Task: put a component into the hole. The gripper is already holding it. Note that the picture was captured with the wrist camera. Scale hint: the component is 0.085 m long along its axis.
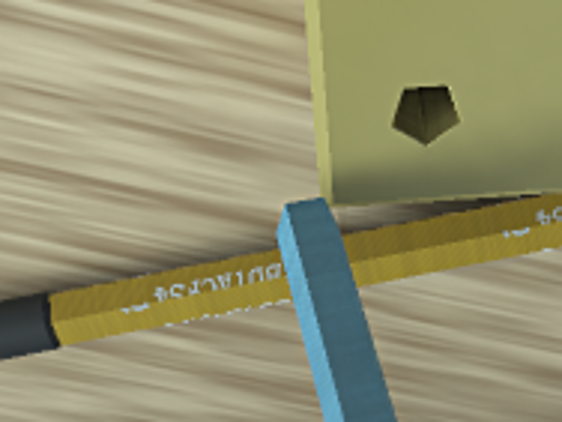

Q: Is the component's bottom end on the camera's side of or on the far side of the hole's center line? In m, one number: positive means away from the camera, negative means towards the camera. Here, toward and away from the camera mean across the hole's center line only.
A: 0.0101
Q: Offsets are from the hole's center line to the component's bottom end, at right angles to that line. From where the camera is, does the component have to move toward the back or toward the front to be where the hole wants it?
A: front
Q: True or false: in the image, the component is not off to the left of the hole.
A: False
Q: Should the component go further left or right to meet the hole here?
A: right
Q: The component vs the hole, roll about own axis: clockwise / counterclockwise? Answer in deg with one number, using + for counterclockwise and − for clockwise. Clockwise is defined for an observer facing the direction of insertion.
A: 0
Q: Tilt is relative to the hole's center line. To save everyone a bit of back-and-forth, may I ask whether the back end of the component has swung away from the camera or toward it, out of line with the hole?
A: Away
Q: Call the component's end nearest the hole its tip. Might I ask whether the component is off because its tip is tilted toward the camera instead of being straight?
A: Yes
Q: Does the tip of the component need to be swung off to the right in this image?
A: Yes.
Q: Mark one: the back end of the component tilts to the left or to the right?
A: right
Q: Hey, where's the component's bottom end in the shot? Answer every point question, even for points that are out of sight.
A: (305, 218)
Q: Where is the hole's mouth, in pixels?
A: (426, 114)
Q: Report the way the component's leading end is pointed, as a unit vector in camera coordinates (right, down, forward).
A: [-0.21, -0.73, 0.65]
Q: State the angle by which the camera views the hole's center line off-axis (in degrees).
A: 29°
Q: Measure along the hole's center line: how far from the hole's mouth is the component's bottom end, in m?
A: 0.0028 m
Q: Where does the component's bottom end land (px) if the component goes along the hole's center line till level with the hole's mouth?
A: (305, 205)
